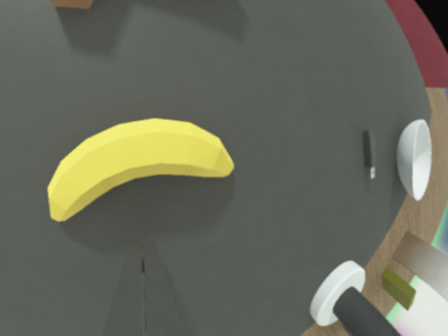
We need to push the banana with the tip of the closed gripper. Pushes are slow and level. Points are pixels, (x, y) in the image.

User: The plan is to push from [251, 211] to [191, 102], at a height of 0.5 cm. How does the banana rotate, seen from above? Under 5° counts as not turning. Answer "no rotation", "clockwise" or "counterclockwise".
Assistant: counterclockwise
